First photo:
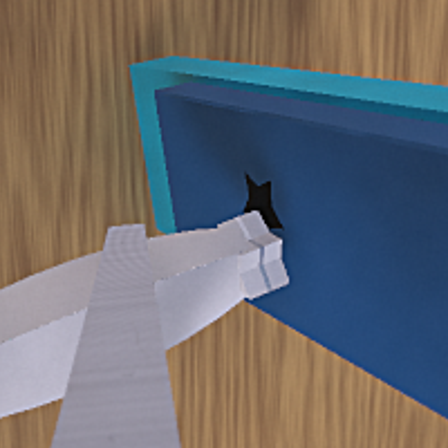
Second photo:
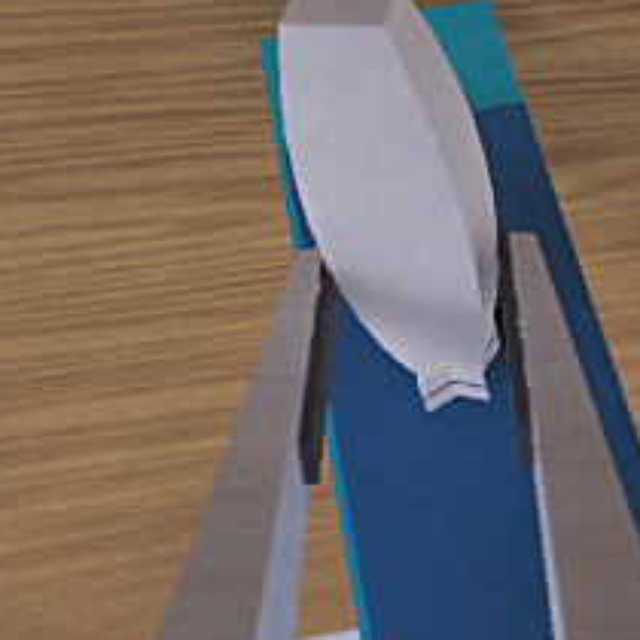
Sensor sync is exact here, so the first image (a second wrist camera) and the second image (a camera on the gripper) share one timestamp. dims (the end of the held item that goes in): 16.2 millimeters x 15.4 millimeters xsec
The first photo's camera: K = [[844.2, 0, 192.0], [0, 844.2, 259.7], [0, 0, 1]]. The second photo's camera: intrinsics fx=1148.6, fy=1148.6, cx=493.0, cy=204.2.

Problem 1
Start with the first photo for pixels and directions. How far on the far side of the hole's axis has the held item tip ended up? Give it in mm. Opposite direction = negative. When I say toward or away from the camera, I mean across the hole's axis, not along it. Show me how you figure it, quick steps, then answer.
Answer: The first photo: tip at [270, 248], hole at [261, 208]
The second photo: tip at [454, 371], hole at [475, 328]
Let g be the gap along the axis, d the offset away from the first photo's camera, and s the offset downward in the first photo
s ≈ 8.7 mm
In the first photo it looks 0.6 mm out along the axis: 0.88 g + 0.47 d - 0.01 s = 0.6
In the second photo it looks -3.8 mm across the axis (right is positive): -0.54 d - 0.84 s = -3.8
Solving: g = 4.3 mm, d = -6.5 mm
So: -6.5
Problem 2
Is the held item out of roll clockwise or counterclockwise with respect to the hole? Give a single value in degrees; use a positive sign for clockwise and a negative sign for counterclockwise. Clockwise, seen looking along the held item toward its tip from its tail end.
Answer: +23
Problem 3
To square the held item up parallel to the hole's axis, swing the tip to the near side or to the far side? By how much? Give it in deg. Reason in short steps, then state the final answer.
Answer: If it were straight, the held item would be seen about 62° from end-on
It's seen about 70° from end-on
Its tail end leans 70 - 62 = 8° to the far side, so its tip points to the near side
So: 8 degrees to the far side
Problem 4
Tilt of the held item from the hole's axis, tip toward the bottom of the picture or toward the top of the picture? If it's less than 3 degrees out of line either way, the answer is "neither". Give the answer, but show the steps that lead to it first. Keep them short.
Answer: Tip at [270, 248]
50 mm back along its center line: [38, 341]
If it were straight, that would be at [37, 324]
The difference has a component of 18.0 px toward the bottom of the picture
At about 5.4 px/mm, that's 18.0 / 5.4 = 3.3 mm
Its tail end leans asin(3.3 / 50) = 4° that way, so its tip points toward the top of the picture
So: Up
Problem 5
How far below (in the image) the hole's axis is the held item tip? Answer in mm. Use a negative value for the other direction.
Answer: +8.7
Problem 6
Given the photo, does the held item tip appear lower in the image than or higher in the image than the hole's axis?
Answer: Lower
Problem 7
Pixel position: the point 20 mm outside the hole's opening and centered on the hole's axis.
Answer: [177, 233]
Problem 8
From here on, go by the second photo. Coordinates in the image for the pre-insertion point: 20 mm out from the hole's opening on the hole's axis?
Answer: [473, 266]
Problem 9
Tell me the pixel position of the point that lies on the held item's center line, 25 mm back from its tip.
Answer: [426, 283]
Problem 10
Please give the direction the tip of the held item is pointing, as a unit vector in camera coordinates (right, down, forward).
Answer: [0.14, 0.63, 0.77]
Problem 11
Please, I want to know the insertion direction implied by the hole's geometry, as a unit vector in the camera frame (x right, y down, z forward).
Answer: [0.01, 0.58, 0.81]
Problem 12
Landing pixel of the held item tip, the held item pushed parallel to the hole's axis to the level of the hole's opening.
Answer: [455, 382]
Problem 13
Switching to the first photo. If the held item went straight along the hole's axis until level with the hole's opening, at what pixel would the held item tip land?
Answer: [287, 243]
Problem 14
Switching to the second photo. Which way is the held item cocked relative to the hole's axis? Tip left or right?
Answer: Right
